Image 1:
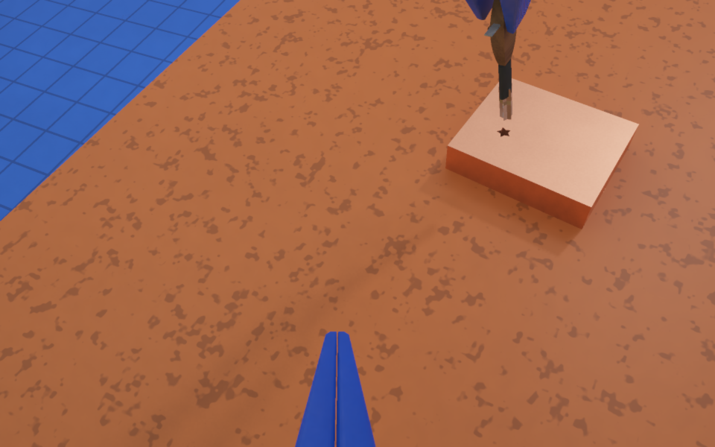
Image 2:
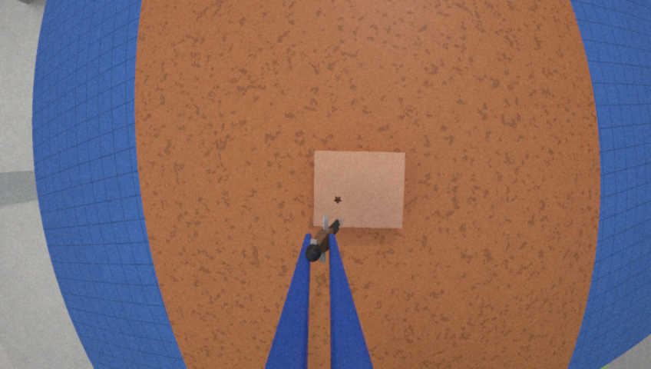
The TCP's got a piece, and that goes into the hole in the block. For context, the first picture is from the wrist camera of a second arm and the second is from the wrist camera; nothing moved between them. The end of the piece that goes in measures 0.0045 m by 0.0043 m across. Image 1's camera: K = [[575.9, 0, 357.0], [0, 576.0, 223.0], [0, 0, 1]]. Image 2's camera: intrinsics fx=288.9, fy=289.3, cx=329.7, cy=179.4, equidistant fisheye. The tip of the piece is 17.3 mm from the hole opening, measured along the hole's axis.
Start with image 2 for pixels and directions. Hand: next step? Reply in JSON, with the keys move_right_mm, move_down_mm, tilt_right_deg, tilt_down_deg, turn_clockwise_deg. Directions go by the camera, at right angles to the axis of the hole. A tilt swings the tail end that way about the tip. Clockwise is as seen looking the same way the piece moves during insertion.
{"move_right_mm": -2.9, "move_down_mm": -9.7, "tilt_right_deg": 10, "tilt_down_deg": -2, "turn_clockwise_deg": 0}

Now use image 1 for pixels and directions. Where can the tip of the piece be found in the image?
(506,117)

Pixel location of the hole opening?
(504,132)

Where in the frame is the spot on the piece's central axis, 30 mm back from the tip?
(504,45)

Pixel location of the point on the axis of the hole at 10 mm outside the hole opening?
(507,113)

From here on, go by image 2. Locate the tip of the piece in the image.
(341,220)

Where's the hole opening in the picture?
(337,199)

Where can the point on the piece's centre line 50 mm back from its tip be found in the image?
(316,249)

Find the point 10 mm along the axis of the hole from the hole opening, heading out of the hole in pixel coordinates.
(336,202)

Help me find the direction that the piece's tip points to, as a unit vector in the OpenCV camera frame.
[0.25, -0.11, 0.96]

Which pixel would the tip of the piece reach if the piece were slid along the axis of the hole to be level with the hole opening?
(342,214)

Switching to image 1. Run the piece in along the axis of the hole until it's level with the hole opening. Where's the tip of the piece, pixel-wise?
(499,150)

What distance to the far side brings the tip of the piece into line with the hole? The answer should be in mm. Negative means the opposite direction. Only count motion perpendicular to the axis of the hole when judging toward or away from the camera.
10.1

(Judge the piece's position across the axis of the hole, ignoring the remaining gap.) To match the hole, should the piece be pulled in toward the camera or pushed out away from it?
Pushed out
